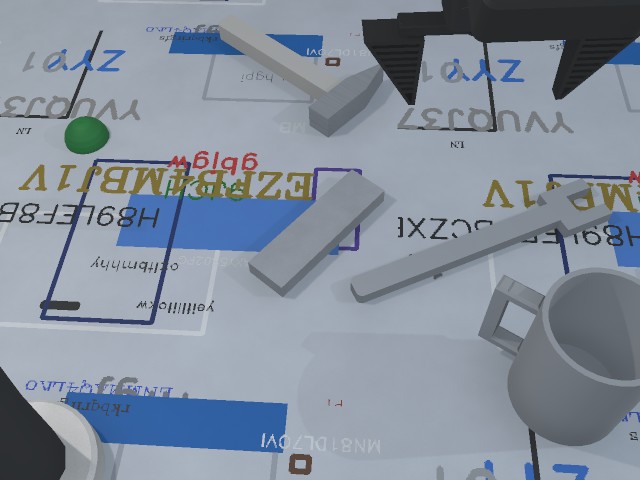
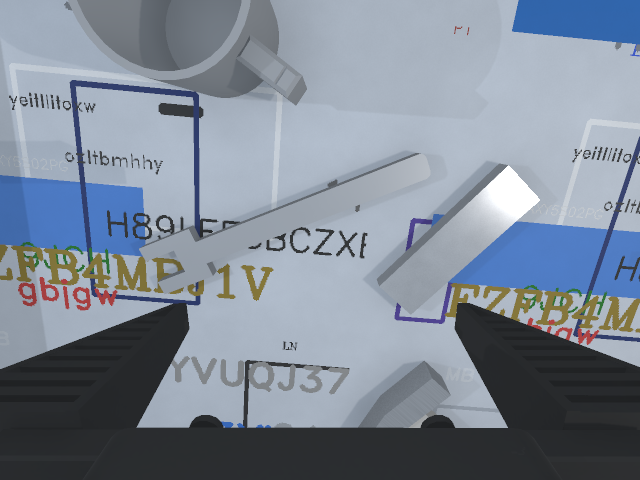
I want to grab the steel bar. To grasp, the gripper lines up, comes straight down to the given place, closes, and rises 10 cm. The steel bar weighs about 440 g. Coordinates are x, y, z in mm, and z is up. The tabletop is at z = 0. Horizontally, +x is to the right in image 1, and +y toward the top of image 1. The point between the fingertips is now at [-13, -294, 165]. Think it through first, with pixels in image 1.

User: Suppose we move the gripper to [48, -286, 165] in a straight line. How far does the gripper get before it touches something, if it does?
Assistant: Path of the gripper's tip: [483, 97] to [589, 85]
Height above the table: 165 mm to 165 mm
Nothing is in the way.
Answer: All the way
